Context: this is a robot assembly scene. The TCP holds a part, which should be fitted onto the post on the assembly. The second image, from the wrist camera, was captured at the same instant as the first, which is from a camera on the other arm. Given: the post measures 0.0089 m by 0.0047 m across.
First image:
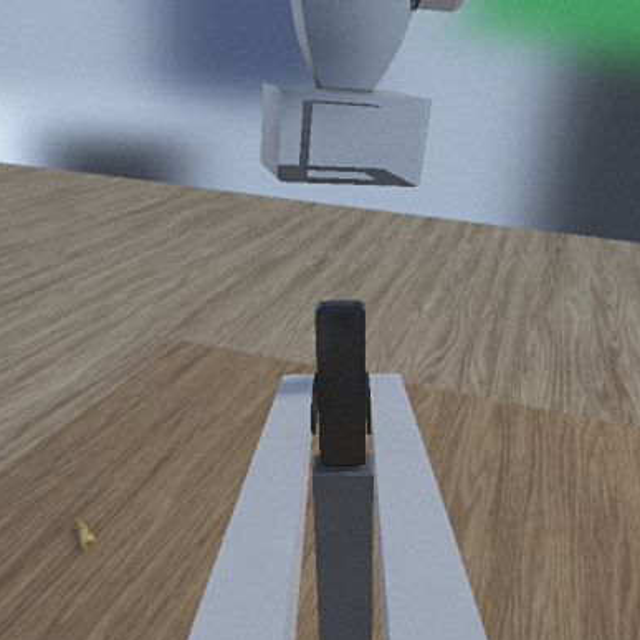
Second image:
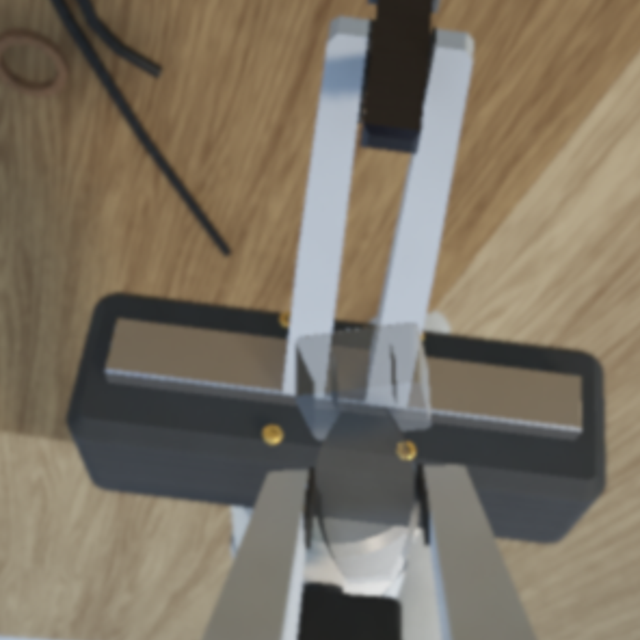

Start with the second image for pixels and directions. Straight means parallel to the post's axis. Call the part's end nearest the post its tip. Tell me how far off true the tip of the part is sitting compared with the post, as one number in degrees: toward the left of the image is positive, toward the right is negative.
6°
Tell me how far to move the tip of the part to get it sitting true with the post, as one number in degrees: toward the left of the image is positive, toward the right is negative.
-6°
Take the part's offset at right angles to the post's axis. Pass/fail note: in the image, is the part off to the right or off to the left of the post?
Off to the left
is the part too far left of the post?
yes
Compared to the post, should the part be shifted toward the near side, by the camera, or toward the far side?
Toward the near side, 18.9 mm.
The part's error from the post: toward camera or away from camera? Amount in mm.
Away from camera, 18.9 mm.
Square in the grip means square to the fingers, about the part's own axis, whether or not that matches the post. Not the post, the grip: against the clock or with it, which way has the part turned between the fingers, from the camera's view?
against
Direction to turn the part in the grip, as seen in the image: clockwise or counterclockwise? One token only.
clockwise
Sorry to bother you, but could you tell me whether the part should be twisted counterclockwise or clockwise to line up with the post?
Clockwise
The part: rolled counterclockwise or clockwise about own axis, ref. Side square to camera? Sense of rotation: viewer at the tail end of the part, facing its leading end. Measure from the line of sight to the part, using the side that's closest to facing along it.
counterclockwise
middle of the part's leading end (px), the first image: (336, 174)
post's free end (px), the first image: (339, 302)
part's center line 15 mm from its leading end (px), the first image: (347, 51)
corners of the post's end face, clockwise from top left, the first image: (321, 300), (358, 300), (359, 305), (320, 305)
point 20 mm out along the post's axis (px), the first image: (337, 186)
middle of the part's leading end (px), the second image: (363, 354)
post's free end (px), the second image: (389, 144)
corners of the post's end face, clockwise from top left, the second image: (368, 134), (413, 140), (410, 153), (366, 148)
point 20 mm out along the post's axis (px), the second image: (378, 251)
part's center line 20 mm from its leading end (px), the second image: (366, 468)
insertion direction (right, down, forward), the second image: [0.10, -0.92, 0.39]
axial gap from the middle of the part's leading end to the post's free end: 25.0 mm
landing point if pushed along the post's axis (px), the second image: (376, 228)
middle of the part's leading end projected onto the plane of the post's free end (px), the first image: (339, 344)
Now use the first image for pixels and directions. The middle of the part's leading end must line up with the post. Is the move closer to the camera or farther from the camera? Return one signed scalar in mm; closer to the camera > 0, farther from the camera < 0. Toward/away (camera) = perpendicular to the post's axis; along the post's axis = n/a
-18.9
